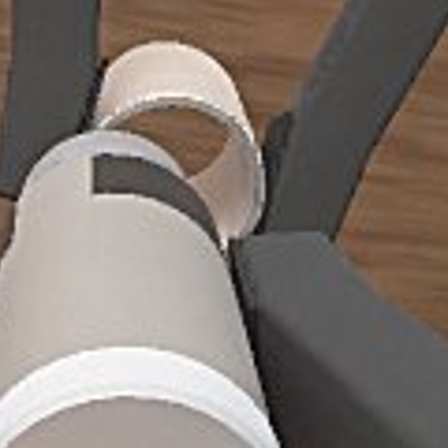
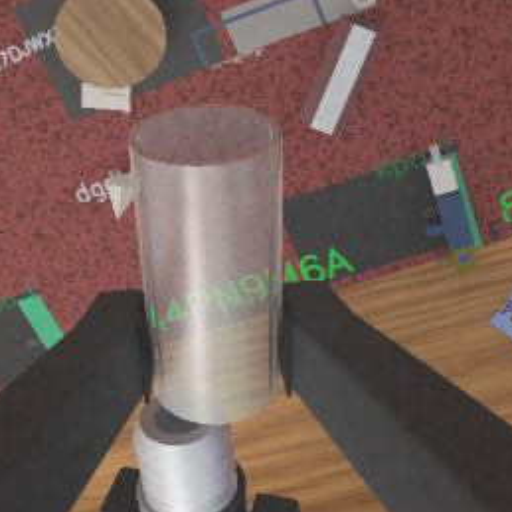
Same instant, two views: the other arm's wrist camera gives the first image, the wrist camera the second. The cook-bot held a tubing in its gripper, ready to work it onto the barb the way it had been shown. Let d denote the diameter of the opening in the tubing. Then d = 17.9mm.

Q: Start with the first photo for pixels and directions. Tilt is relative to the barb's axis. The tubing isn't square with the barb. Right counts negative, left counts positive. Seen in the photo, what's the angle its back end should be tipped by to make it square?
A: 2°

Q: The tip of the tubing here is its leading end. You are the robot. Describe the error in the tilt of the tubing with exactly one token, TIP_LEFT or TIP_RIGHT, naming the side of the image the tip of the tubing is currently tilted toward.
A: TIP_LEFT

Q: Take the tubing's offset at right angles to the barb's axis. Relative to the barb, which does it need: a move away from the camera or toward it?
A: toward

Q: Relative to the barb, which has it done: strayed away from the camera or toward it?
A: away

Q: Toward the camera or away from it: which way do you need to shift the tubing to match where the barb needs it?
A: Toward

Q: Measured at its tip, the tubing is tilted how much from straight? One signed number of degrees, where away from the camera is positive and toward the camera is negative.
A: -4°

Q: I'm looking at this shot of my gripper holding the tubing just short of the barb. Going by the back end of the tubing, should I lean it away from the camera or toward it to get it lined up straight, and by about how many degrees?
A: Toward the camera, 4°

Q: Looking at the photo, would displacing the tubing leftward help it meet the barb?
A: Yes
